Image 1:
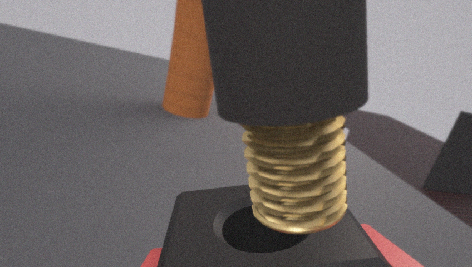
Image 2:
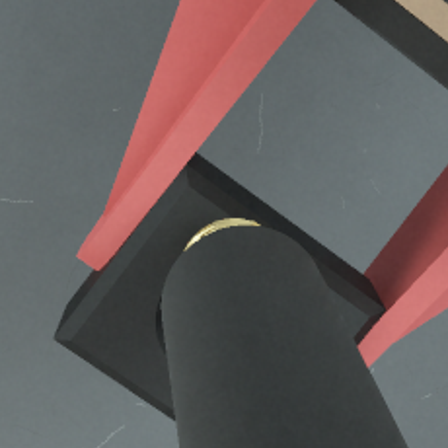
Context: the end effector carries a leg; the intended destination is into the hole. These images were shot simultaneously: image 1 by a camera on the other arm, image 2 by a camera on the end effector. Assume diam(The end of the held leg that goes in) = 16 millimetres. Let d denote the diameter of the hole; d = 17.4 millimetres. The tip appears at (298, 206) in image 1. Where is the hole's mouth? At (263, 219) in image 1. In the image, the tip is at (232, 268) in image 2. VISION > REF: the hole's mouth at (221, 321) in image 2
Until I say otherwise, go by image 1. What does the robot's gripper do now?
Tilt the leg's tail end 2° right and 2° away from the camera, pivoting on its tip. Shift the leg 6.7 mm left and 8.8 mm away from the camera. Then slide it straight in.
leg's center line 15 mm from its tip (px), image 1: (291, 122)
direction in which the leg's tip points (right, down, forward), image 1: [0.14, 0.93, 0.33]
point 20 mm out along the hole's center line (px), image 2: (224, 367)
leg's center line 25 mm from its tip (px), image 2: (249, 321)
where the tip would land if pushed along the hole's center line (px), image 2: (231, 254)
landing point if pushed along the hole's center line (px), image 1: (300, 246)

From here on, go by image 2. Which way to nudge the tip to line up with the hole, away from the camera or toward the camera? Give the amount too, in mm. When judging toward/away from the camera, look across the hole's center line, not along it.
10.8 mm away

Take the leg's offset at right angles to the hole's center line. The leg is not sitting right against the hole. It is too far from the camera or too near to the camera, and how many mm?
Too near to the camera, by 10.8 mm.
